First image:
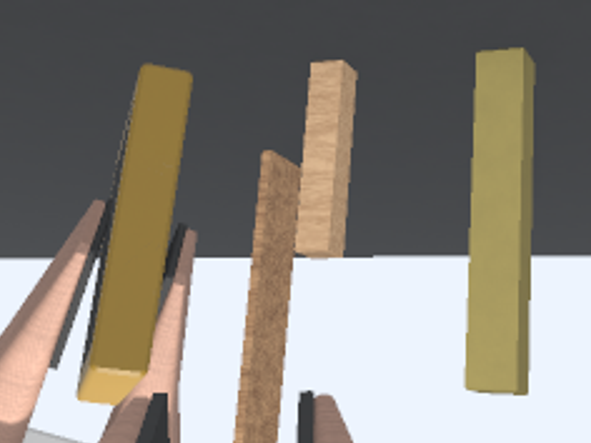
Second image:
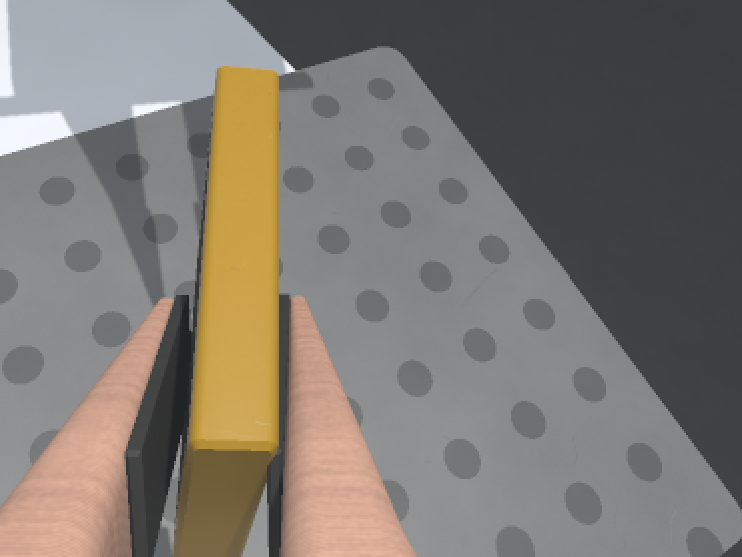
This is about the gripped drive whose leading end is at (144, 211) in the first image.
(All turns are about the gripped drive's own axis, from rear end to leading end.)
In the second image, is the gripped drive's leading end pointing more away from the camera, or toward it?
away
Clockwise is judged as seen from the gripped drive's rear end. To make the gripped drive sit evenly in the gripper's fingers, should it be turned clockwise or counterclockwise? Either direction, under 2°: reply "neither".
counterclockwise
